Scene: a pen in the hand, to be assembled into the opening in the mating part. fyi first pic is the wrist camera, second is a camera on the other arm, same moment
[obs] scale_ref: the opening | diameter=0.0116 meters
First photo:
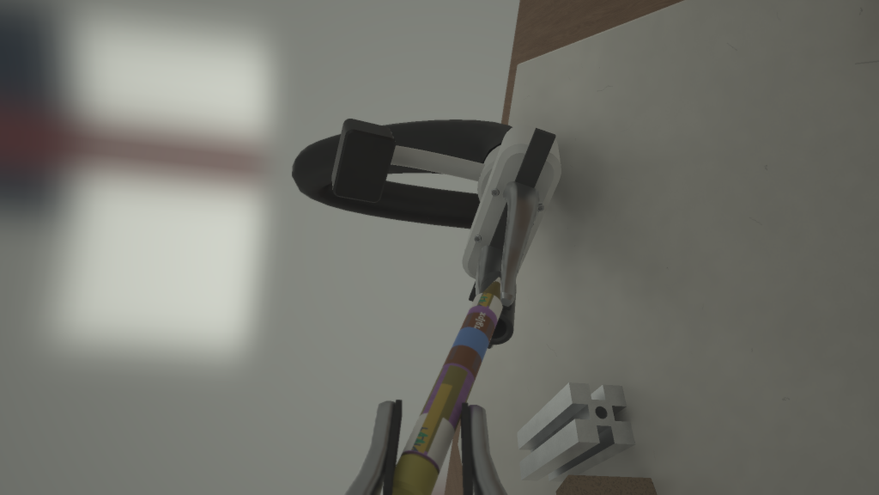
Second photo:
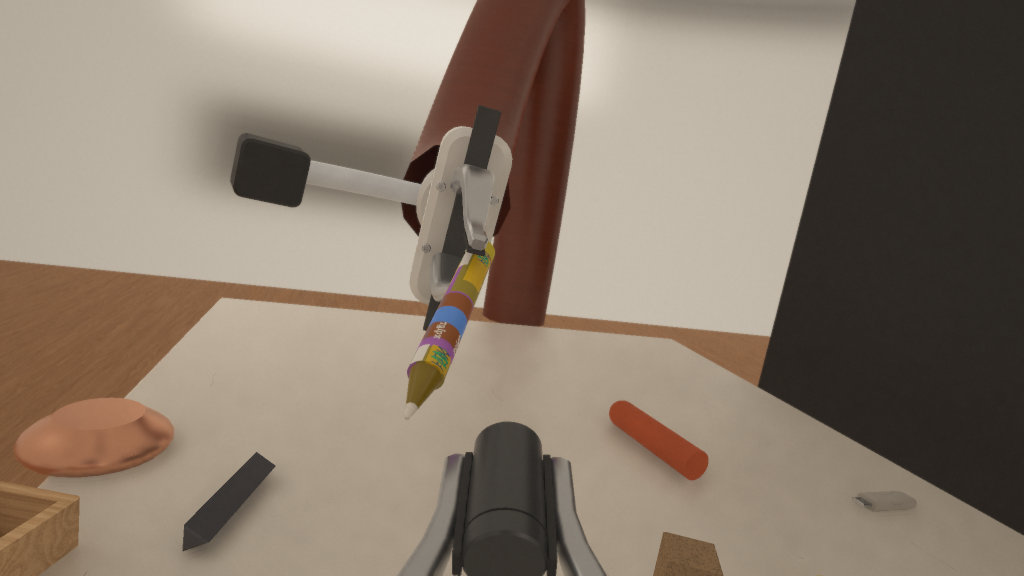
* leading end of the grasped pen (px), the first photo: (499, 278)
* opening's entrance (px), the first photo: (493, 329)
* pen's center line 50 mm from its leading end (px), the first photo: (460, 369)
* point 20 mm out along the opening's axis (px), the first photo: (489, 360)
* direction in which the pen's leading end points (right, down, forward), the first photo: [0.34, -0.52, 0.78]
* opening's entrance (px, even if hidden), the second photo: (508, 448)
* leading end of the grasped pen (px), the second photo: (406, 418)
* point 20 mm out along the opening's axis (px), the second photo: (509, 402)
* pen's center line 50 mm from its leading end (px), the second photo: (454, 311)
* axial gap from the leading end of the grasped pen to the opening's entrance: 2.4 mm
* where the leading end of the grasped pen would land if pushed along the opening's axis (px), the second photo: (404, 424)
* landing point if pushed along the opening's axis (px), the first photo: (499, 275)
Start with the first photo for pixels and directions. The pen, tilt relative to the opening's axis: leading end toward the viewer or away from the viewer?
toward
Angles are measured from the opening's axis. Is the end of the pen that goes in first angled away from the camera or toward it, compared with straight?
toward
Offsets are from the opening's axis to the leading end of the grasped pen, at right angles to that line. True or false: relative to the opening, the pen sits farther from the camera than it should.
False
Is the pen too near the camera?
Yes
